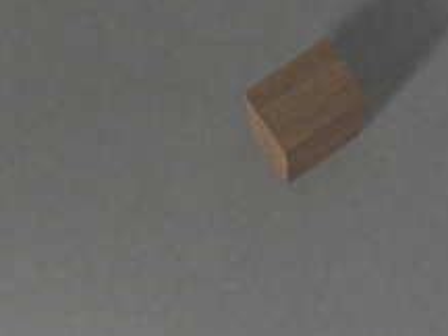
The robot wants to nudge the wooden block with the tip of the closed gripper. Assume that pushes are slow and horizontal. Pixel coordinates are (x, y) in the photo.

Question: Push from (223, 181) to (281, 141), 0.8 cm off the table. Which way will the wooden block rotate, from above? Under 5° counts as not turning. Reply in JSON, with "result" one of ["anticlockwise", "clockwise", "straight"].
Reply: {"result": "straight"}

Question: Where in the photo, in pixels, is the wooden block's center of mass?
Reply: (305, 115)

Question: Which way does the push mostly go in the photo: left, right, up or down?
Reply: right
